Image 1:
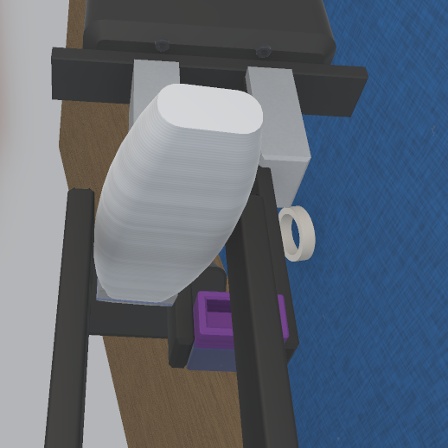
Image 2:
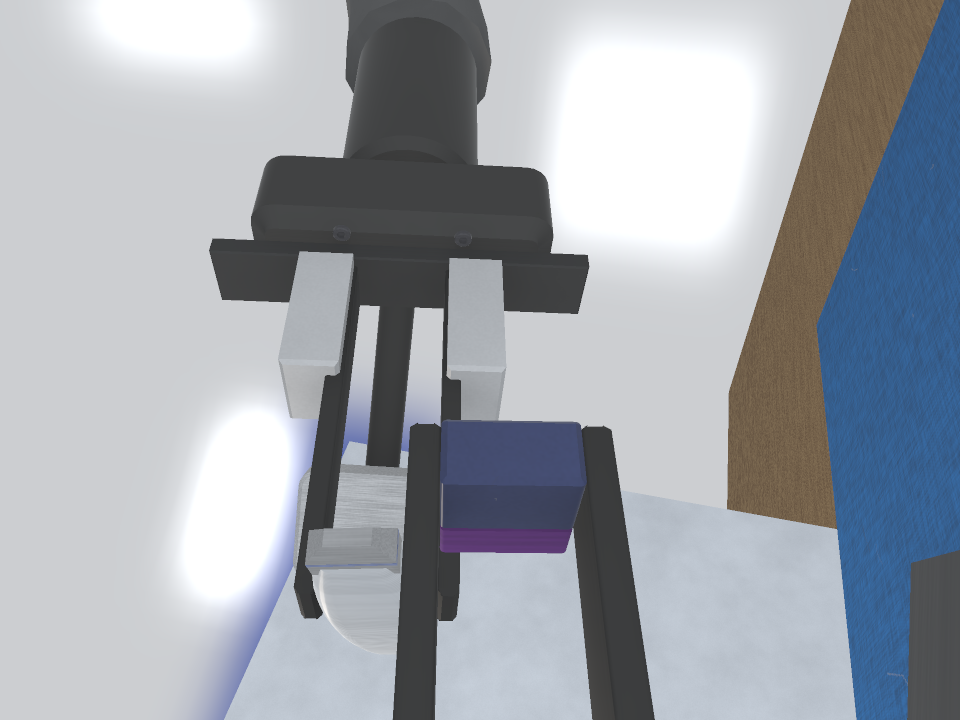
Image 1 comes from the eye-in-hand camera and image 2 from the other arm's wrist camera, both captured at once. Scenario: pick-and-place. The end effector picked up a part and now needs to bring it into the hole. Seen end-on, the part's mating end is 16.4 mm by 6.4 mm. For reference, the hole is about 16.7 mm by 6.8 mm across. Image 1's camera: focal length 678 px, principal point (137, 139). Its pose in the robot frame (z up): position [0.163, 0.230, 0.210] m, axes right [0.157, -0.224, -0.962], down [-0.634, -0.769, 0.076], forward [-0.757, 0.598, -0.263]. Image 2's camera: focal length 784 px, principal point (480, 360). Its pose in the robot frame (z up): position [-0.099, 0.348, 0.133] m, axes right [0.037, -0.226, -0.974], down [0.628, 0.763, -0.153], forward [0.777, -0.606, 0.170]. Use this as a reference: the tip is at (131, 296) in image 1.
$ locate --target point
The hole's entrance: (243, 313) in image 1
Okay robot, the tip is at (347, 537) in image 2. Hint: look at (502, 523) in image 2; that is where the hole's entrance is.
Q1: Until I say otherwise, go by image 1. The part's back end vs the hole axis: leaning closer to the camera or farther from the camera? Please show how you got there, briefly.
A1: If it were straight, the part would be seen about 26° from end-on
It's seen about 23° from end-on
Its back end leans 26 - 23 = 3° closer to the camera, so its tip points farther from the camera
Answer: closer
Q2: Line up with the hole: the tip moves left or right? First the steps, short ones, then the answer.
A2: Tip at (131, 296), hole at (243, 313)
Gap along the axis ≈ 8.1 mm
Pushed straight in, it lands at (129, 312)
Its miss has a component of 109.2 px left
Scale that way ≈ 4.34 px/mm
Offset = 109.2 / 4.34 = 25.2 mm
Answer: right
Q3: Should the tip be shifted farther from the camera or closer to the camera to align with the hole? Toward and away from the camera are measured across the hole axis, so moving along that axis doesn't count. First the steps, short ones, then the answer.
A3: Tip at (131, 296), hole at (243, 313)
Gap along the axis ≈ 8.1 mm
Pushed straight in, it lands at (129, 312)
Its miss has a component of 36.6 px closer to the camera
Scale that way ≈ 3.95 px/mm
Offset = 36.6 / 3.95 = 9.3 mm
Answer: farther
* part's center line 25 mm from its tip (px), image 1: (151, 248)
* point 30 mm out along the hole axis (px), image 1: (272, 249)
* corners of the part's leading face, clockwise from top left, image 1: (112, 287), (150, 290), (150, 305), (111, 302)
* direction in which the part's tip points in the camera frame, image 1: [-0.16, 0.56, 0.81]
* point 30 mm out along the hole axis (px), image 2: (492, 591)
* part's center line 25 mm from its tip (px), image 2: (369, 581)
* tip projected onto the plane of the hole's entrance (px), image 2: (342, 516)
